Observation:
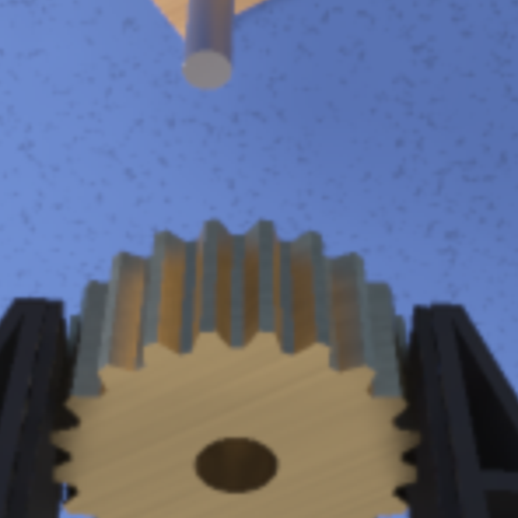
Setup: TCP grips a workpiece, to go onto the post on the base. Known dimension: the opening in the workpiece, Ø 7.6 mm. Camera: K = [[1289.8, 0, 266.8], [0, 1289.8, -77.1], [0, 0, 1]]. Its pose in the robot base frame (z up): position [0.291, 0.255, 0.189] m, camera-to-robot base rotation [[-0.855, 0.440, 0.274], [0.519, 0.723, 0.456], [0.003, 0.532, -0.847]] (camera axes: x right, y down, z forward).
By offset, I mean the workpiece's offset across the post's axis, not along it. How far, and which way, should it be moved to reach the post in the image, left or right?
4.5 mm left
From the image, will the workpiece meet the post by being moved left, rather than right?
Yes
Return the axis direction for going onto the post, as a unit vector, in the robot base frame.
[0.00, 0.00, -1.00]
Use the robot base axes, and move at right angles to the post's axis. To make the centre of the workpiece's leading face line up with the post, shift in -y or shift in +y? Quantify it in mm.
7.5 mm -y
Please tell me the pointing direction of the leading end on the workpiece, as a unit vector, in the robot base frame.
[0.04, 0.04, -1.00]
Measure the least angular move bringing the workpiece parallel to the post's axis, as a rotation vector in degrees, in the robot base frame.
[-3, 2, 0]
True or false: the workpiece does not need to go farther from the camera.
True
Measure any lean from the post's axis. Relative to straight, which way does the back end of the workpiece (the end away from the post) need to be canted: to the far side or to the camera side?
Far side
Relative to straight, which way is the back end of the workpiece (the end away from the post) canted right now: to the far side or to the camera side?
Camera side
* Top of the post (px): (207, 70)
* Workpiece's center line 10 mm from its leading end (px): (236, 430)
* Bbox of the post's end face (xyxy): [182, 50, 231, 89]
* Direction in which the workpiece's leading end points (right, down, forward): [-0.01, -0.48, 0.88]
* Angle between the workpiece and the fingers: 1.4°
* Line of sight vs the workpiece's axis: 47.1°
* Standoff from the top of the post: 36.2 mm
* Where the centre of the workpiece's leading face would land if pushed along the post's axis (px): (242, 109)
